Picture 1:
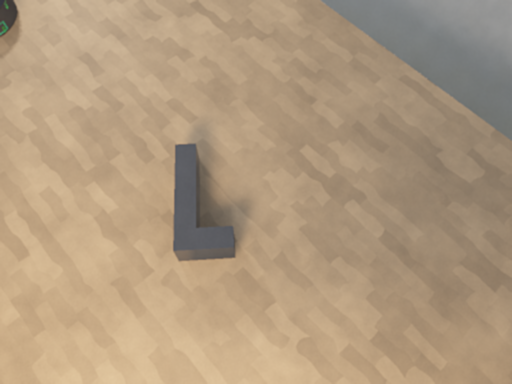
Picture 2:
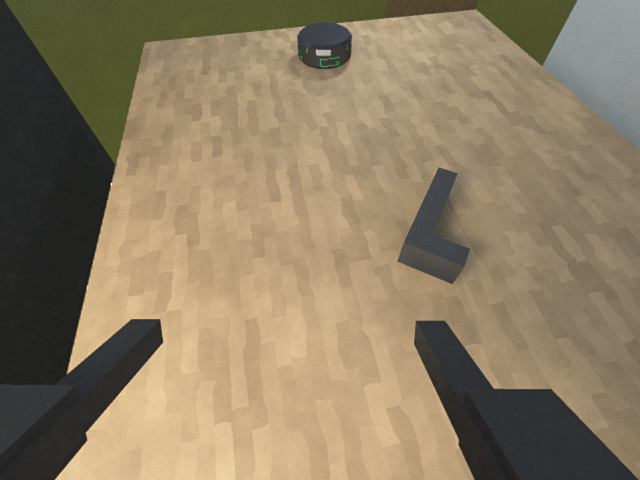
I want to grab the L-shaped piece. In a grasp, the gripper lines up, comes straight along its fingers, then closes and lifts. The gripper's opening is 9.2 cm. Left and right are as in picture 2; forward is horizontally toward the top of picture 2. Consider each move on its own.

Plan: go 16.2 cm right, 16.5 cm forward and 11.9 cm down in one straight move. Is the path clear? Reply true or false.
false

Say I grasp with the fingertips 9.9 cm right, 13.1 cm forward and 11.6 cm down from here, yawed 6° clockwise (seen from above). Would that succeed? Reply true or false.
false

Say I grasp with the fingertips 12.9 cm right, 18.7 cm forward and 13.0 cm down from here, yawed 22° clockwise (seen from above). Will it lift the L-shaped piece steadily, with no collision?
Yes

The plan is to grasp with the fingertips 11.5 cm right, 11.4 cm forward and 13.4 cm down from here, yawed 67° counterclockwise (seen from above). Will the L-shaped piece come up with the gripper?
Yes.

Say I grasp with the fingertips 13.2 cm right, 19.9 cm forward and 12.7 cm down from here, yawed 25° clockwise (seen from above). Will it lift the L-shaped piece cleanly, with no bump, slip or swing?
Yes

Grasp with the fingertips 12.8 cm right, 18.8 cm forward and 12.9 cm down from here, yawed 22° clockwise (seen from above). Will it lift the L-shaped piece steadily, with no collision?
Yes.

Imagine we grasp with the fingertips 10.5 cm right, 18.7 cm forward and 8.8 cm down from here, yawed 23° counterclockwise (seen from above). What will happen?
The fingers miss it, and close on air.

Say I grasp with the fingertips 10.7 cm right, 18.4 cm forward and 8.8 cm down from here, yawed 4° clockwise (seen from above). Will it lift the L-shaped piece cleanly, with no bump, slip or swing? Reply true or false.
false

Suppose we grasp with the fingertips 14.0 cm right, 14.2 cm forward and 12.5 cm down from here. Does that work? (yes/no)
no
